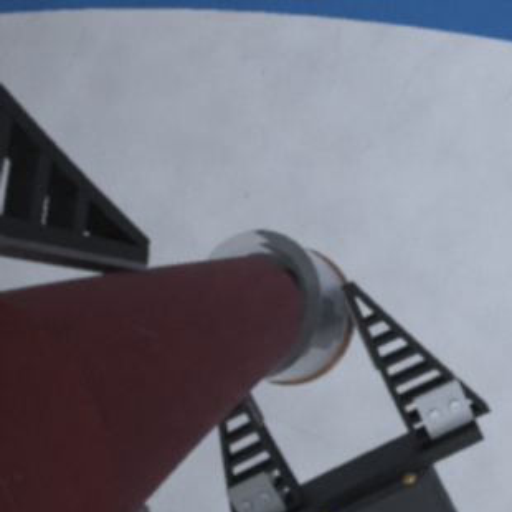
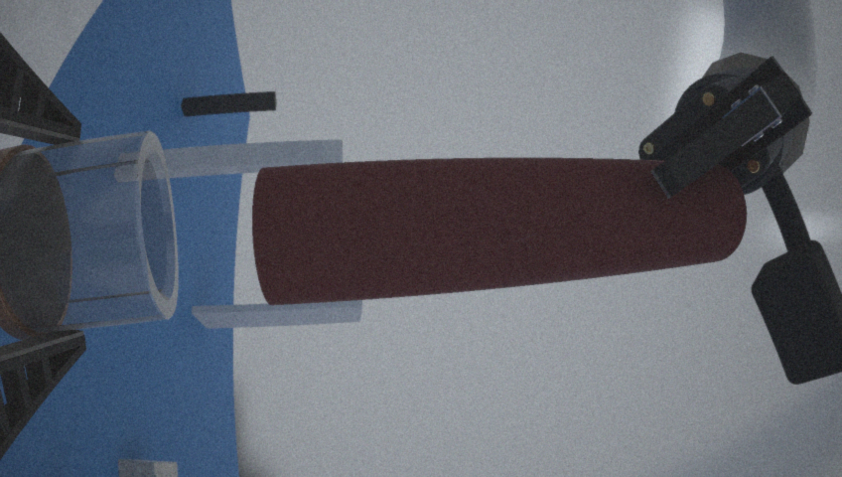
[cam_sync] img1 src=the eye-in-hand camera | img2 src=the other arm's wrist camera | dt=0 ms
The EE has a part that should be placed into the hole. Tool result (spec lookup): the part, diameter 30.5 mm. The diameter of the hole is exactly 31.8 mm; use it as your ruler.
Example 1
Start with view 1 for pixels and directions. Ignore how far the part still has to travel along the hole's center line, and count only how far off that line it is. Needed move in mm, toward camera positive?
-10 mm
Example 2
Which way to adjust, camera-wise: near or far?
Far.
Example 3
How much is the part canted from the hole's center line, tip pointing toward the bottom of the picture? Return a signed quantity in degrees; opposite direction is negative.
-9
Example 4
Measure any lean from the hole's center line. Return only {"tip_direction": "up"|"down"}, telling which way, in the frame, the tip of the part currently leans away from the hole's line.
{"tip_direction": "up"}
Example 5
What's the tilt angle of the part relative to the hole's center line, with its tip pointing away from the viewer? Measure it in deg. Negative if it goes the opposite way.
+11
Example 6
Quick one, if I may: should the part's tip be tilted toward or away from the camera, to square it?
Toward
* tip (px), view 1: [247, 315]
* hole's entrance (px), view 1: [252, 304]
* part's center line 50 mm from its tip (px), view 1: [190, 343]
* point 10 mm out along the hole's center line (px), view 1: [240, 300]
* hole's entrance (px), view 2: [160, 224]
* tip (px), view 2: [268, 236]
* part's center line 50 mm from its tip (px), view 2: [487, 223]
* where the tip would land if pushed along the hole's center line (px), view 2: [154, 249]
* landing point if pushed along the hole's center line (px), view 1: [278, 323]
